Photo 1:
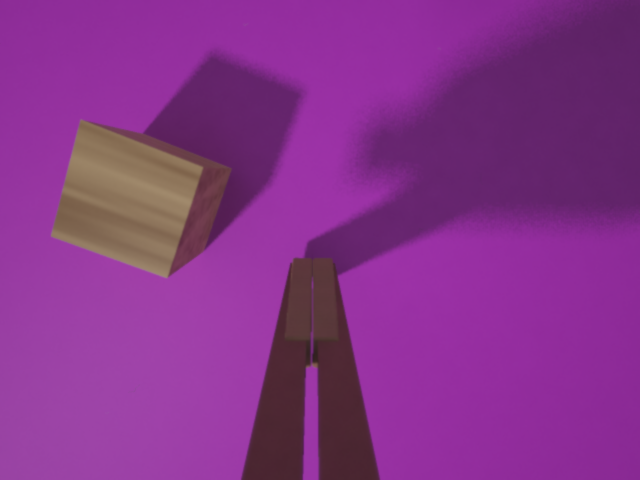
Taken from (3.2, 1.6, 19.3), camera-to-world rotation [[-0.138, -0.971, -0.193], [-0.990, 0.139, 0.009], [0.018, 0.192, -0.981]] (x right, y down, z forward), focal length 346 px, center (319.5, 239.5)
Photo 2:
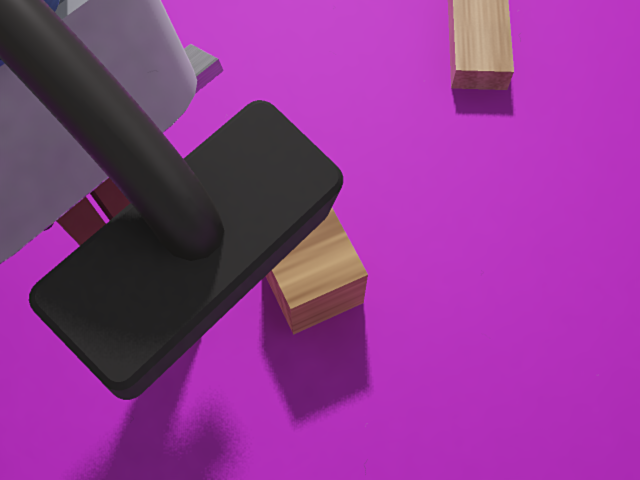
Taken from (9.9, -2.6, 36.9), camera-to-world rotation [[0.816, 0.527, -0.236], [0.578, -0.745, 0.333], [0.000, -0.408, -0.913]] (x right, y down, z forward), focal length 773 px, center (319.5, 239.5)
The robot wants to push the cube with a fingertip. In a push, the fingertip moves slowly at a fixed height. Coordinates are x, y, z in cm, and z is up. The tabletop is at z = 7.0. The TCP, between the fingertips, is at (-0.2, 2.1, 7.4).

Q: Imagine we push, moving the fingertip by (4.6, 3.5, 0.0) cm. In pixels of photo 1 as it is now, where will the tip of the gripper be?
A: (188, 151)

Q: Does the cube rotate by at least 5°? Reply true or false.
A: true
